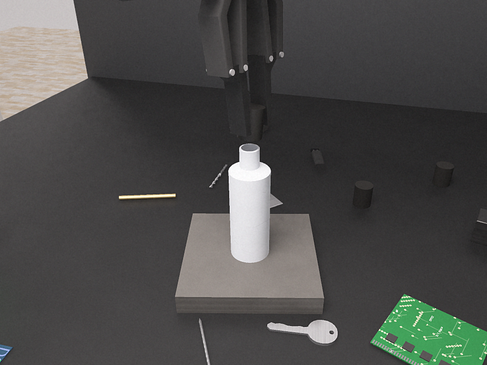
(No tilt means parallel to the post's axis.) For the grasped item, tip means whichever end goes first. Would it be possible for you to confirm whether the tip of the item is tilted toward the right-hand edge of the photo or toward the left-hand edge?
It is tilted toward the left-hand edge.
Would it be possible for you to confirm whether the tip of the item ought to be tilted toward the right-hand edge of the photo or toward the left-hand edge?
It ought to be tilted toward the right-hand edge.
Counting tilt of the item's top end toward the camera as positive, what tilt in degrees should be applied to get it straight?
6°
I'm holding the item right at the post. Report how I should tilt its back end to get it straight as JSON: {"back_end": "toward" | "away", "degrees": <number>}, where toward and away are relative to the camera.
{"back_end": "toward", "degrees": 6}
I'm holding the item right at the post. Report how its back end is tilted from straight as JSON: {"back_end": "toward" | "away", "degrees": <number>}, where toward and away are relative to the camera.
{"back_end": "away", "degrees": 6}
